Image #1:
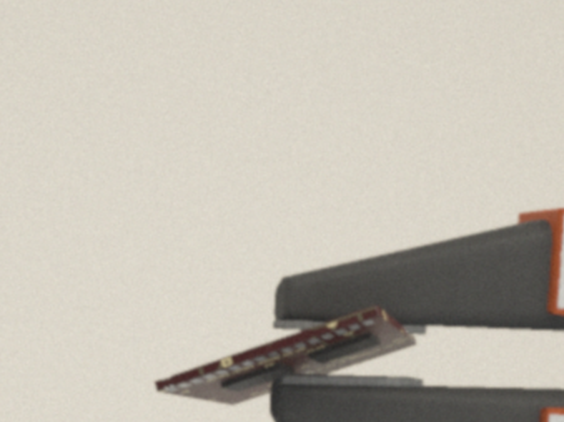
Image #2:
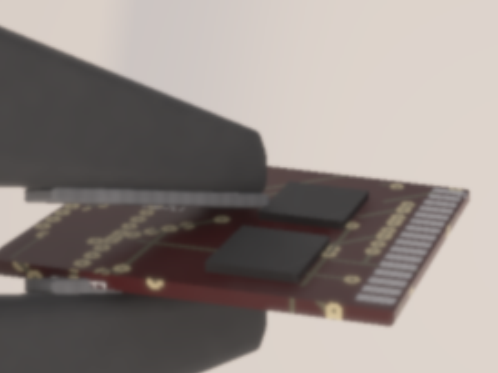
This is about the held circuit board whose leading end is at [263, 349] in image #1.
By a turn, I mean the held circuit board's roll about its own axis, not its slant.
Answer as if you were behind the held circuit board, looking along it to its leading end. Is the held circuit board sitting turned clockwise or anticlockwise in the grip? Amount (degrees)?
22 deg clockwise

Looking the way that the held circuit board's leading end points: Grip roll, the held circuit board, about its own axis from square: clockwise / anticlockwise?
Clockwise

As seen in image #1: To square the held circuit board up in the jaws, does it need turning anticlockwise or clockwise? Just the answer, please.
Clockwise
